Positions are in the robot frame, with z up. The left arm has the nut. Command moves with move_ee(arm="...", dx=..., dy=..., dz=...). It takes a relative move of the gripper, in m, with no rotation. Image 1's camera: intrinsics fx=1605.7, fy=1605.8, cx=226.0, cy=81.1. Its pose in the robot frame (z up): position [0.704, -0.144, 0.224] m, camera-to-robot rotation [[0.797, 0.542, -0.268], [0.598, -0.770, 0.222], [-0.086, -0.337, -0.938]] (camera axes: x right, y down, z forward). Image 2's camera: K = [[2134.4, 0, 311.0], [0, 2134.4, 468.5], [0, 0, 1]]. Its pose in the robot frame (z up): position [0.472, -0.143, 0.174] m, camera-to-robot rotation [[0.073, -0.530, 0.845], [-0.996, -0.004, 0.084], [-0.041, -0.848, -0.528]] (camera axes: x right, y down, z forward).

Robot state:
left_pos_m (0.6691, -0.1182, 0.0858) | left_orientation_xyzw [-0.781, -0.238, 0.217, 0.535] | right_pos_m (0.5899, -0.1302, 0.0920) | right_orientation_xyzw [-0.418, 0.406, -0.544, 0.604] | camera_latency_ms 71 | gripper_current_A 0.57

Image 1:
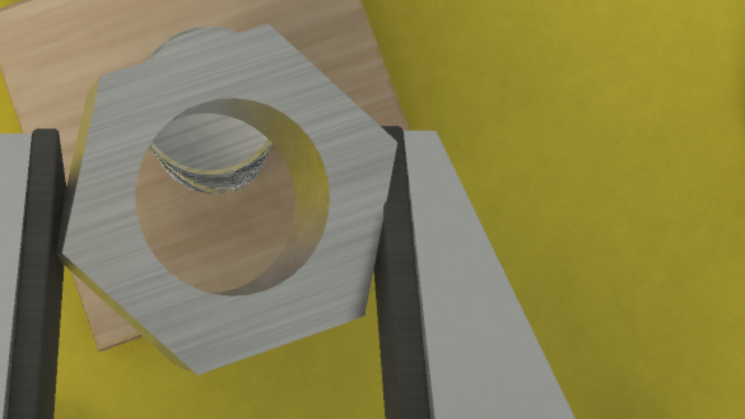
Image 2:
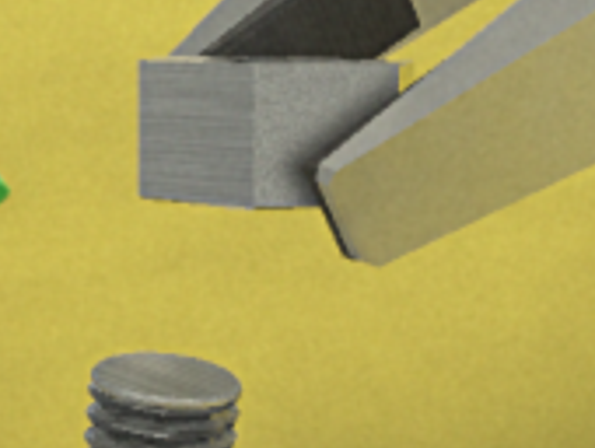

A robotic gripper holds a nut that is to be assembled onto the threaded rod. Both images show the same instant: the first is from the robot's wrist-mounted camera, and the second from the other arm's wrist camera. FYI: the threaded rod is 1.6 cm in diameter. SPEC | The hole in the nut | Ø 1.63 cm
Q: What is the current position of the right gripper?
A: (0.5899, -0.1302, 0.0920)

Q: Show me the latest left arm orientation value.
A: [-0.781, -0.238, 0.217, 0.535]

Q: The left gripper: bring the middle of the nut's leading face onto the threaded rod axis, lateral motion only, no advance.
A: move_ee(arm="left", dx=-0.0063, dy=0.0087, dz=0.0027)

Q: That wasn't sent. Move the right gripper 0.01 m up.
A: move_ee(arm="right", dx=0.0000, dy=0.0000, dz=0.0100)
